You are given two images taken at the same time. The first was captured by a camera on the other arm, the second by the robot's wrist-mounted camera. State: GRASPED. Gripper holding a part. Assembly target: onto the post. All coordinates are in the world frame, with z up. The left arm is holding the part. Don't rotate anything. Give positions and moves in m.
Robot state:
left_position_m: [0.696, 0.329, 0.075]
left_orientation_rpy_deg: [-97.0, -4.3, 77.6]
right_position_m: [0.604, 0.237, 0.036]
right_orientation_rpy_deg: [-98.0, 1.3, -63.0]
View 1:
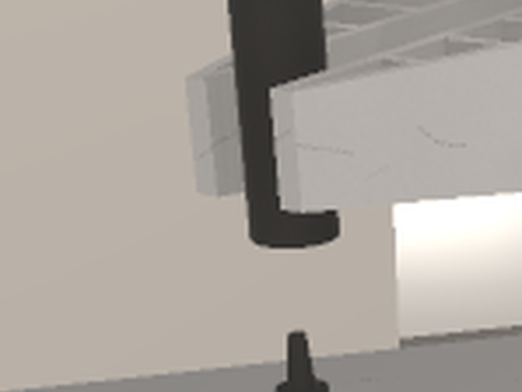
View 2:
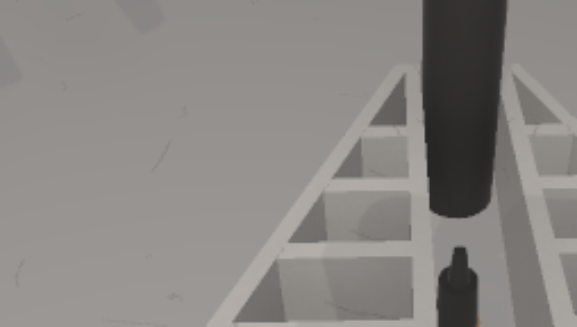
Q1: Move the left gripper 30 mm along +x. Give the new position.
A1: [0.726, 0.329, 0.075]
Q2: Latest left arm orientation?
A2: [-97.0, -4.3, 77.6]
